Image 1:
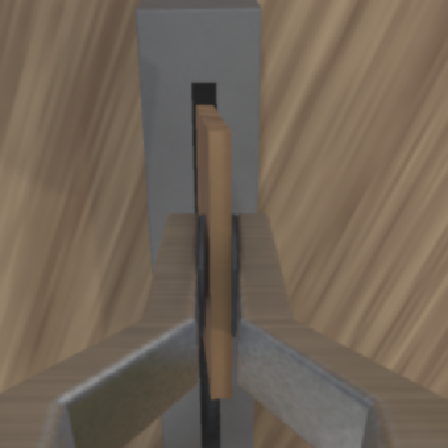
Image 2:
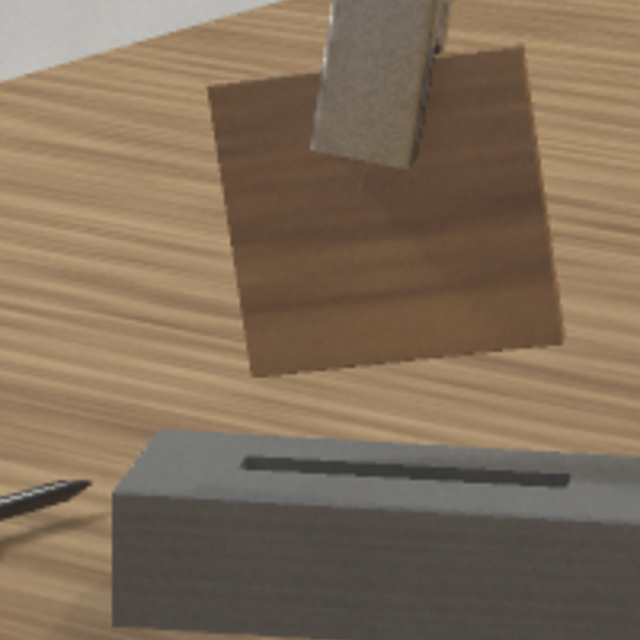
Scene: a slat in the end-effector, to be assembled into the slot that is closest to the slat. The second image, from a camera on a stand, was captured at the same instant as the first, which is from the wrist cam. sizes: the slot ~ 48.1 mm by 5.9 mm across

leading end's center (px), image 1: [206, 210]
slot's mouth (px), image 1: [205, 181]
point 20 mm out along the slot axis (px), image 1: [206, 214]
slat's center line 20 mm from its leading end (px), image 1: [211, 235]
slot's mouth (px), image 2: [404, 471]
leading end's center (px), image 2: [408, 358]
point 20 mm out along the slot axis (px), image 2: [406, 339]
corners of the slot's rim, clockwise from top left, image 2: [245, 455], [571, 474], [567, 488], [237, 469]
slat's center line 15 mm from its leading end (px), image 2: [393, 257]
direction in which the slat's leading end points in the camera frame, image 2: [0.14, 0.98, 0.10]
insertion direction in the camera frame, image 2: [-0.02, 0.98, 0.17]
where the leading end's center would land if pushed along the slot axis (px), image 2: [406, 472]
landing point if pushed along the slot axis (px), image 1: [205, 182]
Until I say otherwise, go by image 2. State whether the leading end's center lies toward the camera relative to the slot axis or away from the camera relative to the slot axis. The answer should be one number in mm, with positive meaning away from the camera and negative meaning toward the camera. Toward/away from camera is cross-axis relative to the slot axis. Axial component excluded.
-0.1
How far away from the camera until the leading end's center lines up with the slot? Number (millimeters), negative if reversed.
0.1
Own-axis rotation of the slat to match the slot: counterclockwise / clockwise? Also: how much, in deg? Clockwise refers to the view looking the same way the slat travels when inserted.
0.6° counterclockwise
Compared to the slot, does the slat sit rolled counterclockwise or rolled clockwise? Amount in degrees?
0.6° clockwise
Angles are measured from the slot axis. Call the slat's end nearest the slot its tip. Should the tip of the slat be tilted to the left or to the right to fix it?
The tip should be tilted to the left.
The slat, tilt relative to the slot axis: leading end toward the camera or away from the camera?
toward
